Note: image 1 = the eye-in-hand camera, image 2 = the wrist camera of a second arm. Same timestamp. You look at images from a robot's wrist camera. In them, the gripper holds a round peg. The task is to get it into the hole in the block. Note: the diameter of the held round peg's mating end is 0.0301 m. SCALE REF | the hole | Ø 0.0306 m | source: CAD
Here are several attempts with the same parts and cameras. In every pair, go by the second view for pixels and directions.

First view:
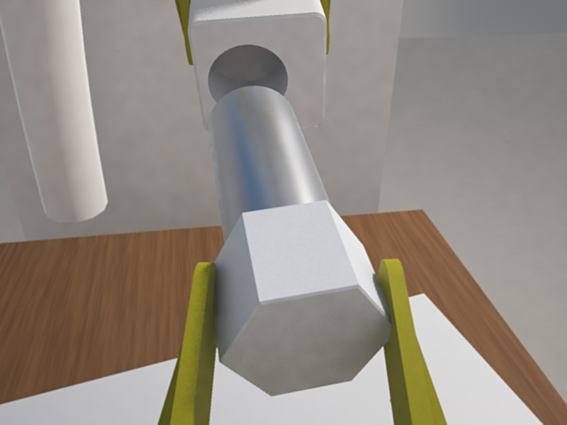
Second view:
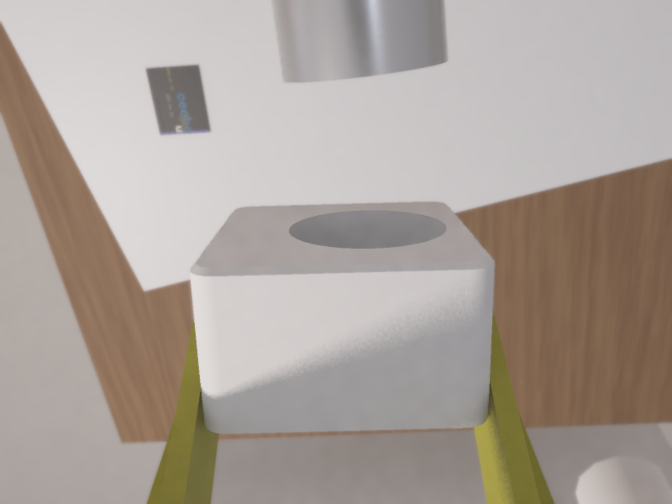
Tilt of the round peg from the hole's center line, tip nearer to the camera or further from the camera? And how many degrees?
Further, 4°

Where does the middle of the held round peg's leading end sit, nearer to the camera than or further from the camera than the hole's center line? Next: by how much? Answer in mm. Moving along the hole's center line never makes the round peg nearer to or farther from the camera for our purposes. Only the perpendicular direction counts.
0 mm

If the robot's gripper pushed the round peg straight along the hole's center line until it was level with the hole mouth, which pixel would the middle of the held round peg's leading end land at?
[367, 227]

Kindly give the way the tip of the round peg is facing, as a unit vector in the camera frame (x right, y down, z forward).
[0.12, 0.93, 0.33]

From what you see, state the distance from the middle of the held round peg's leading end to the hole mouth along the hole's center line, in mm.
29 mm

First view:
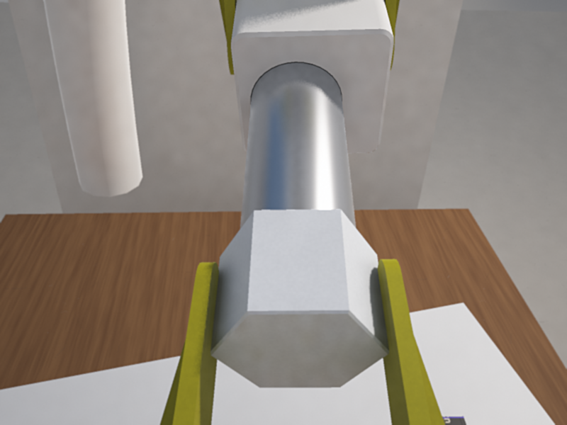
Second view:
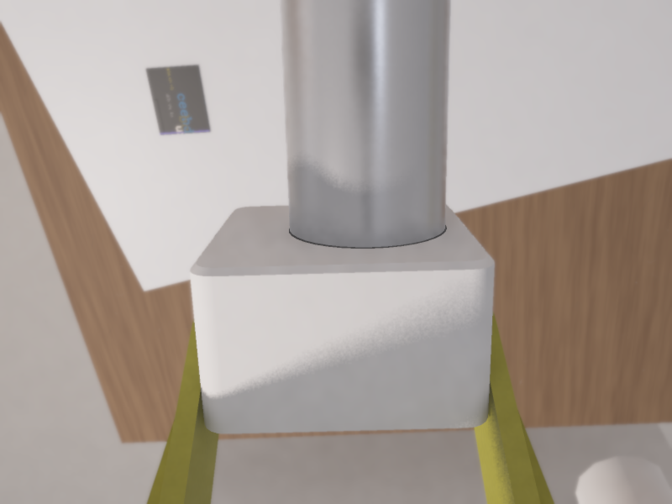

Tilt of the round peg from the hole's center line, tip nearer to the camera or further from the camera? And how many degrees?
0°

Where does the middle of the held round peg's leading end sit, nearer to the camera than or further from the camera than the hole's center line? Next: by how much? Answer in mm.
0 mm

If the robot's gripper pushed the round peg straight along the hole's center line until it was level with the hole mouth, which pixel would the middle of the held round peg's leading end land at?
[366, 227]

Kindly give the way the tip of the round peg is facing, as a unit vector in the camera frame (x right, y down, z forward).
[0.02, 0.96, 0.28]

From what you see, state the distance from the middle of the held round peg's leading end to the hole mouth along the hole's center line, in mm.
0 mm
